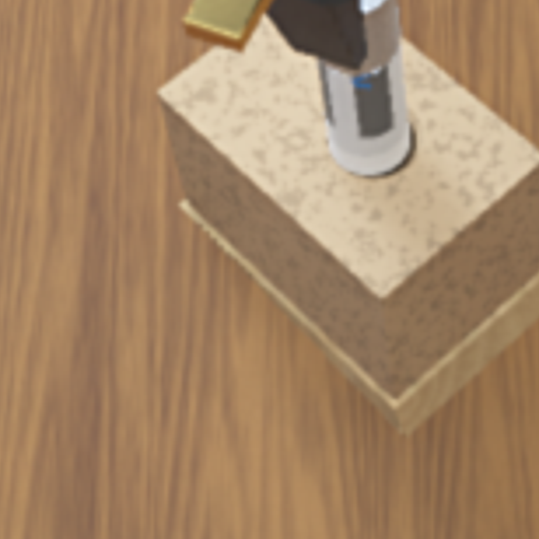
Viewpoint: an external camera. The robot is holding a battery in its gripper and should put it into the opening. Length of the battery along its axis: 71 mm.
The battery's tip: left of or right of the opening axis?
Left
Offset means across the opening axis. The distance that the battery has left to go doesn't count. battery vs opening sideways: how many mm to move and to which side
1.7 mm, right
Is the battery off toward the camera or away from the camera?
toward the camera
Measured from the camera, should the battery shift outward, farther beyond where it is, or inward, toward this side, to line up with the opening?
Outward
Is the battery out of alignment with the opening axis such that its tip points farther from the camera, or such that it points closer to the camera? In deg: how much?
0°
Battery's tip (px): (369, 141)
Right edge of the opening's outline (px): (416, 133)
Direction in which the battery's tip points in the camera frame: [0.06, 0.56, 0.82]
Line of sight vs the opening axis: 33°
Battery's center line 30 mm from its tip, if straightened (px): (361, 75)
